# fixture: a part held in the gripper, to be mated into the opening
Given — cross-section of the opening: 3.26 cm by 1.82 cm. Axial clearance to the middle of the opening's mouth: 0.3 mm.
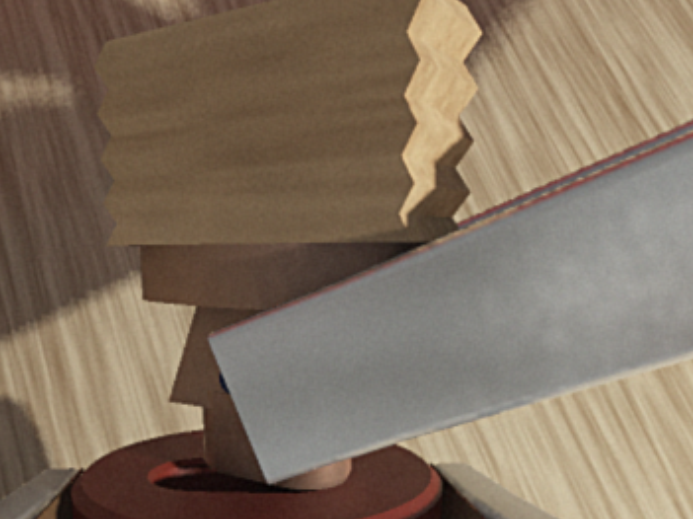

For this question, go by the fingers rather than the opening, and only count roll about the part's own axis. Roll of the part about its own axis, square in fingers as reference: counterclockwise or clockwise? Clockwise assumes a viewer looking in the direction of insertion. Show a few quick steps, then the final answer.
Across its tip, its midline runs from [216, 458] to [339, 483]
Square in the fingers, that would run from [201, 468] to [349, 472]
So it's rolled about 29° clockwise
Answer: clockwise
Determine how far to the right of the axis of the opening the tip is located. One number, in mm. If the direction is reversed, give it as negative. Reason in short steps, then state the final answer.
Tip at [274, 470], opening at [244, 473]
Gap along the axis ≈ 0.3 mm
Pushed straight in, it lands at [274, 471]
Its miss has a component of 30.6 px right
Scale that way ≈ 5.59 px/mm
Offset = 30.6 / 5.59 = 5.5 mm
Answer: 5.5
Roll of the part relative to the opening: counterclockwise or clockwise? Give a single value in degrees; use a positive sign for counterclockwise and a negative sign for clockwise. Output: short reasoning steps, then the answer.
Across its tip, its midline runs from [216, 458] to [339, 483]
Matched to the opening, that would run from [201, 468] to [349, 472]
So it's rolled about 29° clockwise
Answer: -29
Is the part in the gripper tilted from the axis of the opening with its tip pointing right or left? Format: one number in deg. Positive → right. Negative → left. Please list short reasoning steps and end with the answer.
Tip at [274, 470]
50 mm back along its center line: [273, 172]
If it were straight, that would be at [271, 172]
The difference has a component of 2.3 px right
At about 6.25 px/mm, that's 2.3 / 6.25 = 0.4 mm
Its rear end leans asin(0.4 / 50) = 0° that way
Answer: 0
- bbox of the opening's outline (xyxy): [153, 458, 334, 491]
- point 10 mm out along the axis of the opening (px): [242, 419]
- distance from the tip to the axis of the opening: 5.6 mm
